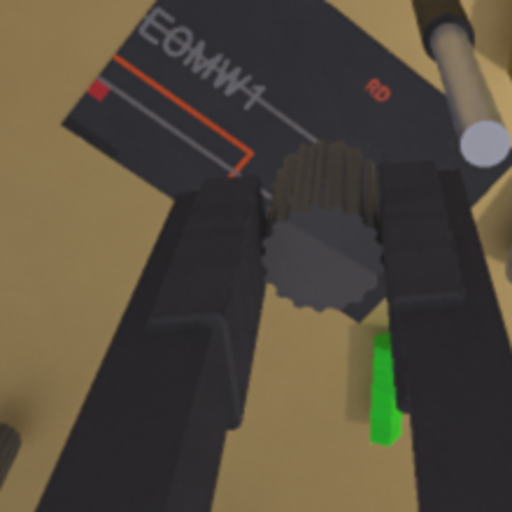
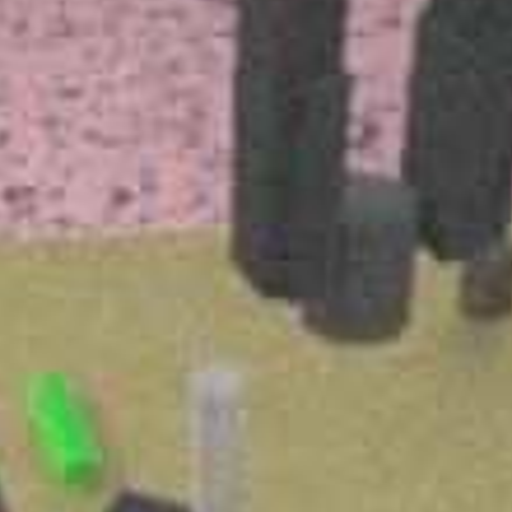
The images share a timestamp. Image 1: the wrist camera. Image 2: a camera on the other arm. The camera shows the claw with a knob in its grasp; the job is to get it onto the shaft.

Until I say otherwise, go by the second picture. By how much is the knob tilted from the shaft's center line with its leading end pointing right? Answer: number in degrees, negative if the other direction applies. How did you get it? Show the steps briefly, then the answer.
Leading end at [354, 316]
20 mm back along its center line: [361, 219]
If it were straight, that would be at [360, 220]
The difference has a component of 1.2 px right
At about 6.17 px/mm, that's 1.2 / 6.17 = 0.2 mm
Its rear end leans asin(0.2 / 20) = 1° that way, so its leading end points left
Answer: -1
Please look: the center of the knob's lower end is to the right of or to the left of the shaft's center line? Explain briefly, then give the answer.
Leading end at [354, 316], shaft at [218, 379]
Gap along the axis ≈ 1.4 mm
Pushed straight on, it lands at [354, 323]
Its miss has a component of 134.3 px right
Scale that way ≈ 5.89 px/mm
Offset = 134.3 / 5.89 = 22.8 mm
Answer: right
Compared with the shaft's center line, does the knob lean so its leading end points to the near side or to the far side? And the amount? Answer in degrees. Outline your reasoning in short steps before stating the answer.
Leading end at [354, 316]
20 mm back along its center line: [361, 219]
If it were straight, that would be at [360, 220]
The difference has a component of 0.3 px to the far side
At about 3.02 px/mm, that's 0.3 / 3.02 = 0.1 mm
Its rear end leans asin(0.1 / 20) = 0° that way
Answer: 0°
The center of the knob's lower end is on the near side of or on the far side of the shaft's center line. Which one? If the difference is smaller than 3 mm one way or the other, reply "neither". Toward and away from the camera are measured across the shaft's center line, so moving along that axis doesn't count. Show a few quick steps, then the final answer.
The second picture: leading end at [354, 316], shaft at [218, 379]
The first picture: leading end at [327, 187], shaft at [485, 143]
Let g be the gap along the axis, d the offset away from the second picture's camera, and s the offset to the right in the second picture
s ≈ 22.8 mm
In the second picture it looks 11.1 mm out along the axis: 0.8 g + 0.6 d - 0.03 s = 11.1
In the first picture it looks -28.9 mm across the axis (right is positive): -0.69 d - 0.72 s = -28.9
Solving: g = 1.2 mm, d = 18.1 mm
Answer: far side
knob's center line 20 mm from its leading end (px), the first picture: [323, 246]
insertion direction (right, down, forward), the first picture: [-0.07, -0.37, 0.92]
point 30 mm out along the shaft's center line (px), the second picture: [217, 230]
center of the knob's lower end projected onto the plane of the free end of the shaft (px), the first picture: [328, 184]
